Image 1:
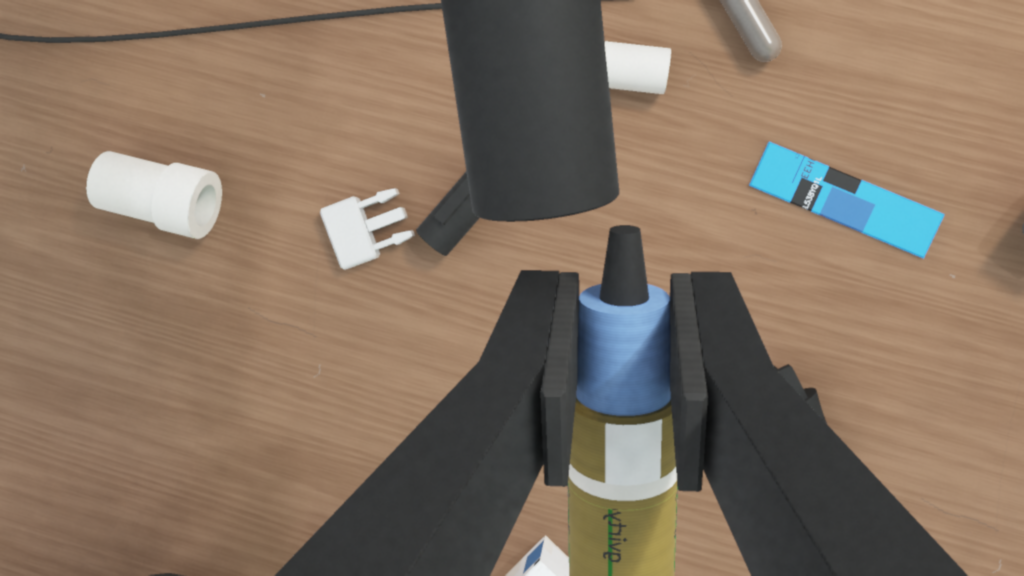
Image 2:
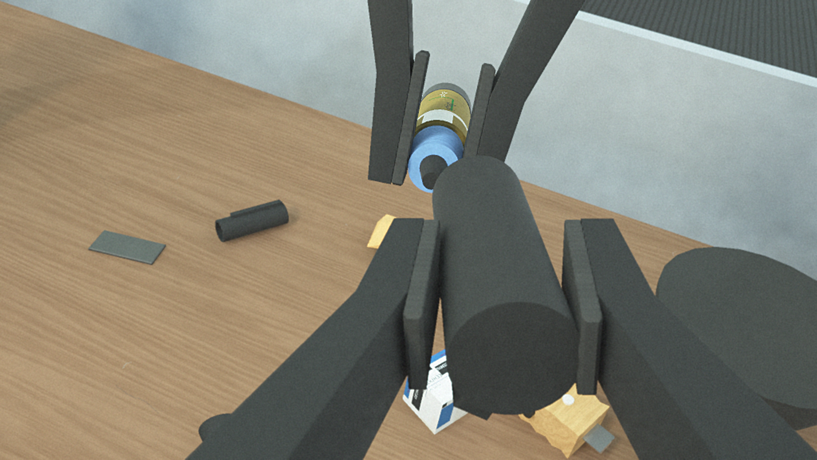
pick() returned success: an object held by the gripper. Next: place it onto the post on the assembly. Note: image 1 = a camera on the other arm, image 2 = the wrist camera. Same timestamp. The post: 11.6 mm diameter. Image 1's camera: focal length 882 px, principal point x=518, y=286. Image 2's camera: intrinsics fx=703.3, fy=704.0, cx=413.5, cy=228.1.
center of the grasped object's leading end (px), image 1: x=545, y=203
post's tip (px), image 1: x=624, y=229
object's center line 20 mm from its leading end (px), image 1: x=523, y=20
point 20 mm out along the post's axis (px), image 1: x=626, y=46
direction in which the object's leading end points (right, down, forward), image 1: [0.13, 0.95, 0.30]
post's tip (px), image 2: x=431, y=181
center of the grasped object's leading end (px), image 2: x=476, y=197
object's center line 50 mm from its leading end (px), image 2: x=514, y=357
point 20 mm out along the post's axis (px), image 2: x=424, y=219
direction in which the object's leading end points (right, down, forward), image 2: [-0.01, -0.43, 0.90]
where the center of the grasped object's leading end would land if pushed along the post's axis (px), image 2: x=476, y=192
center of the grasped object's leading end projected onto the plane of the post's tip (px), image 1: x=546, y=228
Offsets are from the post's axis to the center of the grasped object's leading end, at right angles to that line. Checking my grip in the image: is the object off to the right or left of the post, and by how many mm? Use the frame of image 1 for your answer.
Left, 9 mm
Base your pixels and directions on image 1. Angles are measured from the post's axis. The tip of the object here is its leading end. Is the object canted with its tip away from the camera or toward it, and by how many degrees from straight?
Tip toward the camera, 3°
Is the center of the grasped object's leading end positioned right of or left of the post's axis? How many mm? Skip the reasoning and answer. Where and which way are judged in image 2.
right, 9 mm
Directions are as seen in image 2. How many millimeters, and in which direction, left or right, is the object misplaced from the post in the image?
9 mm, right
